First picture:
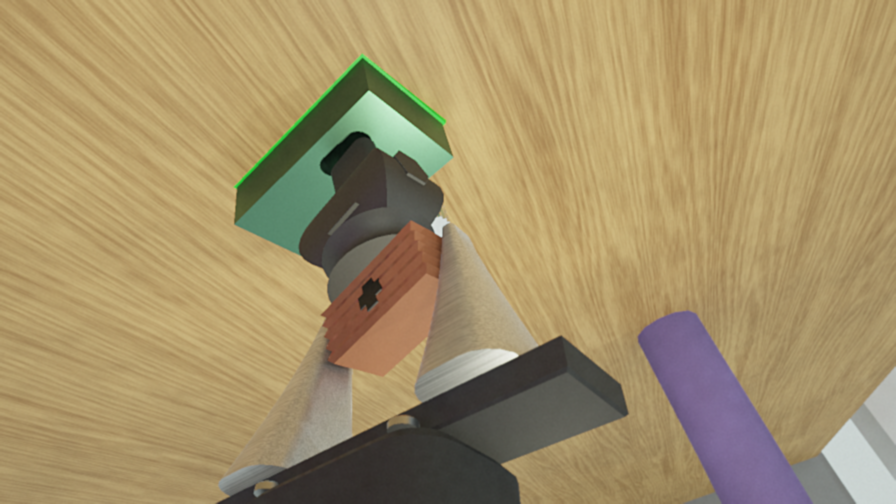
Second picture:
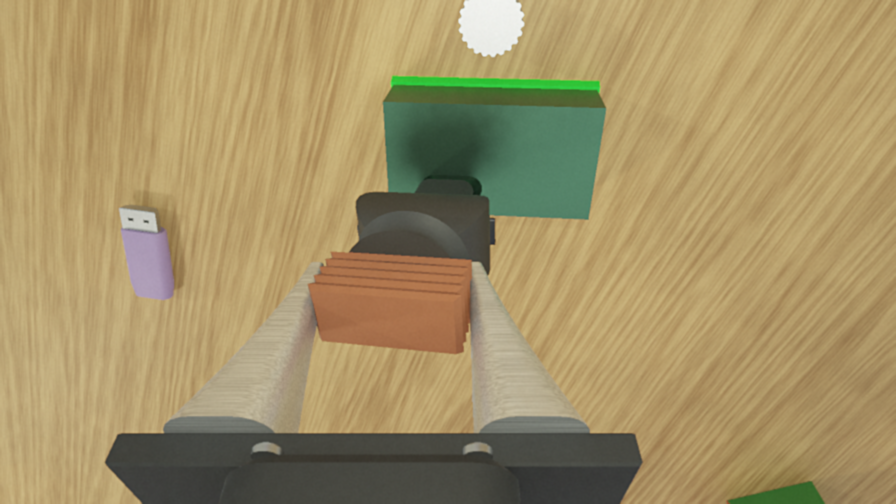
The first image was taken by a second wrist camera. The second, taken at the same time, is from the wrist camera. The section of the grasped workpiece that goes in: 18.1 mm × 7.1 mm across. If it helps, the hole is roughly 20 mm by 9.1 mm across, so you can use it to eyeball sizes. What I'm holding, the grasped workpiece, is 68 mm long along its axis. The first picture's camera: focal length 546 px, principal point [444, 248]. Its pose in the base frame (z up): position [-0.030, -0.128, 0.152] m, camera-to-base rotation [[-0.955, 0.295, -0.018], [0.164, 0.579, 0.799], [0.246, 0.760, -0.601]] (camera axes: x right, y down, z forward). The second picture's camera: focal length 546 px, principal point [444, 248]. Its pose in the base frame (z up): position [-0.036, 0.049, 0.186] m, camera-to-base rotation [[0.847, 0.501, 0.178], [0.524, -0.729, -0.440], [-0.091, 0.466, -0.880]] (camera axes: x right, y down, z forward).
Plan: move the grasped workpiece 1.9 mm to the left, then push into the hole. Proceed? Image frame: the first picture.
No. Swing the grasped workpiece's back end 5° to the left and 4° further from the camera, pivoting on its tip. Twist it 3° clockwise, as seen from its back end. Then make that move, and slide it straight in.
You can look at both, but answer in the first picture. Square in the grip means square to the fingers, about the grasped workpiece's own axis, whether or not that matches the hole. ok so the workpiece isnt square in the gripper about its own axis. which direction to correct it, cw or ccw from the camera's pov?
cw
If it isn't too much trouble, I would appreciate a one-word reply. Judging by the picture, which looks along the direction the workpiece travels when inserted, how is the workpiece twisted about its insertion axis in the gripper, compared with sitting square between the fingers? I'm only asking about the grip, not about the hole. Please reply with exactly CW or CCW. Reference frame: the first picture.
CCW
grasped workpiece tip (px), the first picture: [352, 159]
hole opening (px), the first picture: [345, 154]
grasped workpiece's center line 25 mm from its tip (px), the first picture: [367, 209]
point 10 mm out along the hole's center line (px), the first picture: [348, 175]
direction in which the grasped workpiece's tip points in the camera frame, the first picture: [-0.28, -0.67, 0.69]
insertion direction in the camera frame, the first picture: [-0.20, -0.73, 0.65]
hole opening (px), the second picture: [451, 188]
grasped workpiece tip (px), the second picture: [446, 189]
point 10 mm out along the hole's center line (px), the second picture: [449, 202]
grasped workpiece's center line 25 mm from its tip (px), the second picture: [428, 227]
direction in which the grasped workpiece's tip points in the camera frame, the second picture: [0.20, -0.52, 0.83]
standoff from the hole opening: 3.2 mm
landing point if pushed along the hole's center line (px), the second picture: [446, 184]
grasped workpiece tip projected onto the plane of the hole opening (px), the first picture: [351, 153]
